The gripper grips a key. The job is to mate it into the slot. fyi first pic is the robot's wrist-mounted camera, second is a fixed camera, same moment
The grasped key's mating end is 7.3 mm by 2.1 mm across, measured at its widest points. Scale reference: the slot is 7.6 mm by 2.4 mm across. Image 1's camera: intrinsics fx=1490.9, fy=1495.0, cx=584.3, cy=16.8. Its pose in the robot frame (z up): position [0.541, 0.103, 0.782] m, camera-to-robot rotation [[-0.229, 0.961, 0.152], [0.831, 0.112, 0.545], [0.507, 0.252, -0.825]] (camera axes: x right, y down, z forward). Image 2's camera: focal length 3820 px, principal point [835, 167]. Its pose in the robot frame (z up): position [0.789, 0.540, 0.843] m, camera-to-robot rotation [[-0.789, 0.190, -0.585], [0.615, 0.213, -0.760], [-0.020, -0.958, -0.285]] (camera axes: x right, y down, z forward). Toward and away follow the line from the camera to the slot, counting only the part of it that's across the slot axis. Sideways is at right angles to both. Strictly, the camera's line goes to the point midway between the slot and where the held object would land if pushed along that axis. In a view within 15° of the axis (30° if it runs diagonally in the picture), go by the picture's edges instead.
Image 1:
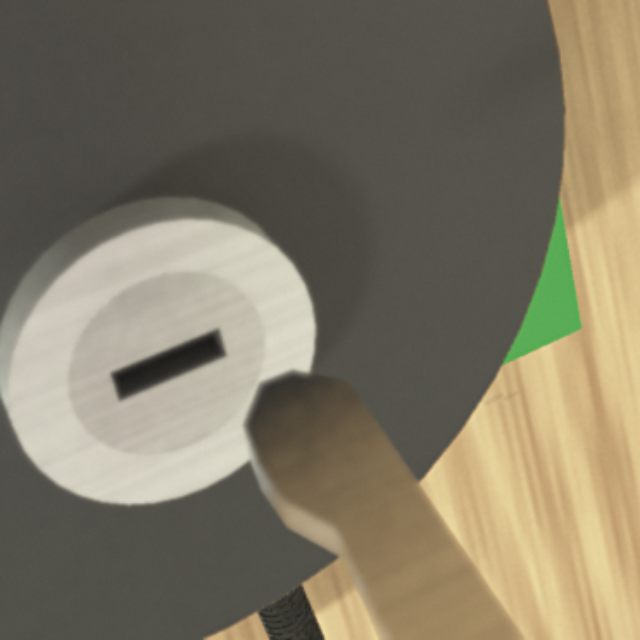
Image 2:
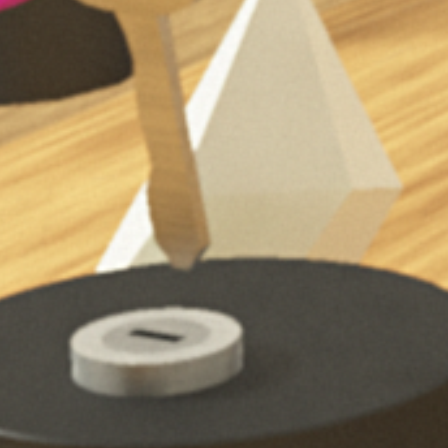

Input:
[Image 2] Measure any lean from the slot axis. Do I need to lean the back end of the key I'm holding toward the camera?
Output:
No.
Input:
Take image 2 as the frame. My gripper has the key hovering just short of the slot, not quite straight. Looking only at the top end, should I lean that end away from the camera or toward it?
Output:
Away from the camera.
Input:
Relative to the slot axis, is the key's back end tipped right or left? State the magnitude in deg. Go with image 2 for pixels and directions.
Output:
left, 5.9 degrees
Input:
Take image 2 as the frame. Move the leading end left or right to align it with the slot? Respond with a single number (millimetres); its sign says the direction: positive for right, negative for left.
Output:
-4.2
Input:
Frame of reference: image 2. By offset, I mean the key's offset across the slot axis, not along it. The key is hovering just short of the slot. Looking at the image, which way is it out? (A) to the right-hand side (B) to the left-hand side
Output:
A
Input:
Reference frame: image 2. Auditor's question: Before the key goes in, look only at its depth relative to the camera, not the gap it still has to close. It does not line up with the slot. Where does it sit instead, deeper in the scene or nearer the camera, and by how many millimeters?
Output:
Nearer the camera, 2.1 mm
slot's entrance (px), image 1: [169, 363]
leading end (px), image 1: [278, 388]
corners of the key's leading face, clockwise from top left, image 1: [259, 382], [292, 369], [296, 394], [263, 407]
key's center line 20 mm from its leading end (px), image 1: [415, 610]
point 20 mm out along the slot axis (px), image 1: [268, 521]
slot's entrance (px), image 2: [156, 336]
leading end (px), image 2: [186, 264]
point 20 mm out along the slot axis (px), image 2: [144, 179]
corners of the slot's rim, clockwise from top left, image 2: [125, 334], [137, 329], [187, 337], [175, 343]
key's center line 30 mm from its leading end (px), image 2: [143, 38]
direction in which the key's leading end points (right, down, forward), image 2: [0.10, 0.90, 0.42]
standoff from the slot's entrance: 9.5 mm
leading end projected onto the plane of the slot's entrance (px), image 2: [191, 338]
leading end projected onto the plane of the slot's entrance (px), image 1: [231, 324]
